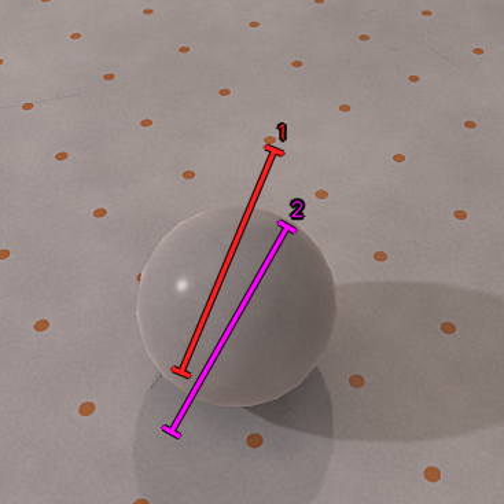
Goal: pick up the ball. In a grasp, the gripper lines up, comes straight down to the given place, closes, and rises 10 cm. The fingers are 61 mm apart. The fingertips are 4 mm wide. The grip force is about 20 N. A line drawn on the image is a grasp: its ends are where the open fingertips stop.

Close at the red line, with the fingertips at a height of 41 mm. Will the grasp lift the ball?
No.
